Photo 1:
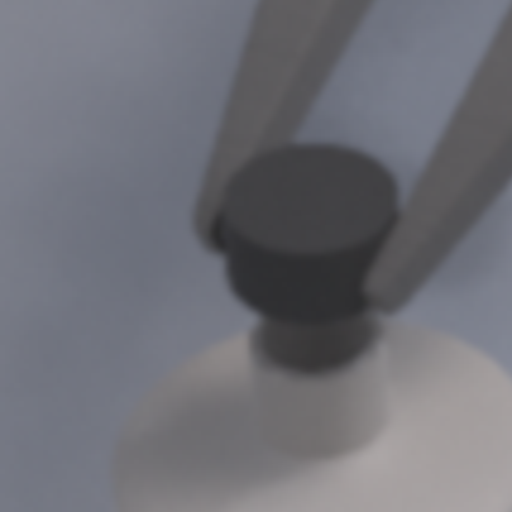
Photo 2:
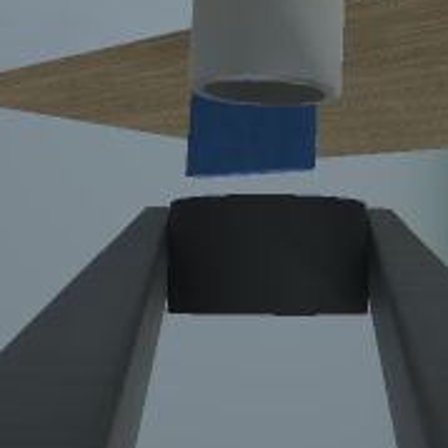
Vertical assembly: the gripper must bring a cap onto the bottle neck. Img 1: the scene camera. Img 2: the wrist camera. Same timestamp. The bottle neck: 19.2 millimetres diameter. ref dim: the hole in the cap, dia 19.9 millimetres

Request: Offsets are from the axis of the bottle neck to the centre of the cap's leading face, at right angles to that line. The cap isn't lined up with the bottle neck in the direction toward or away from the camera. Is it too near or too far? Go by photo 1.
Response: Too near

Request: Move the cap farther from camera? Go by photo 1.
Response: Yes

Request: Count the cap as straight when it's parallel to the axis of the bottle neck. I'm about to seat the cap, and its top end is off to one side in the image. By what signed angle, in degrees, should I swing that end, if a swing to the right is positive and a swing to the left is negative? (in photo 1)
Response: -2°
